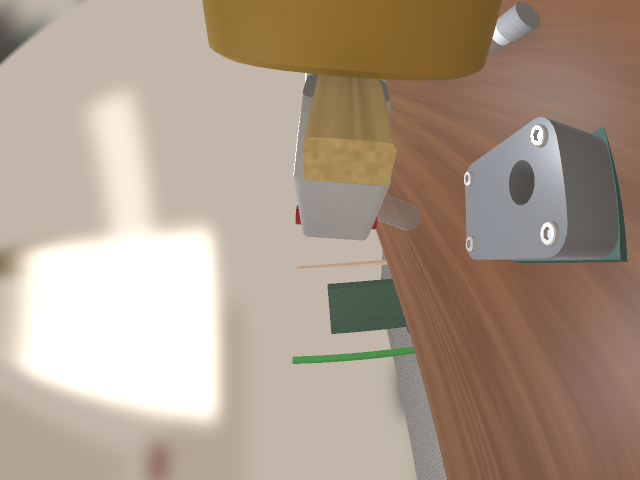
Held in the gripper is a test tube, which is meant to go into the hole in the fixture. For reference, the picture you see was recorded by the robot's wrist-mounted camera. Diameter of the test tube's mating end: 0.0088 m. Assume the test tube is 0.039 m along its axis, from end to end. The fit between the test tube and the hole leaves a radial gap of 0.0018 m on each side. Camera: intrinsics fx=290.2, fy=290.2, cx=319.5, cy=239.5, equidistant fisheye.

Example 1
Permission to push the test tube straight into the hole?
Not yet. Swing the test tube's rear end 17 degrees toward the bottom of the picture and 14 degrees toward the viewer, pivoting on its tip. Shift the test tube 14 mm toward the top of the picture and 25 mm toward the viewer. Then guide it straight in.
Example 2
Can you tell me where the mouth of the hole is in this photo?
[521, 182]
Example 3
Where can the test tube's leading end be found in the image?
[419, 221]
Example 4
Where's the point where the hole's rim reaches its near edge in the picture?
[534, 182]
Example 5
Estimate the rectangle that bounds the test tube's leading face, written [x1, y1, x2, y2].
[417, 215, 421, 227]
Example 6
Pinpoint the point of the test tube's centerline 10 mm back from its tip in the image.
[391, 210]
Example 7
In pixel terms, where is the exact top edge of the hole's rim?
[521, 160]
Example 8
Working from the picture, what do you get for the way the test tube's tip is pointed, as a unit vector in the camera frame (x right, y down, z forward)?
[0.91, 0.36, -0.22]
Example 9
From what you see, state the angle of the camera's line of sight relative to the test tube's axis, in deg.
86 degrees
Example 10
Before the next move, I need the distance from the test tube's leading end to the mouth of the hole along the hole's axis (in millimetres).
22 mm
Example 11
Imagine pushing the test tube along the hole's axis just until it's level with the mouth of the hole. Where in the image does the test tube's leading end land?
[477, 225]
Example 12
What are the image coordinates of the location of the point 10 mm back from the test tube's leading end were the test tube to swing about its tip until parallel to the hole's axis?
[390, 220]
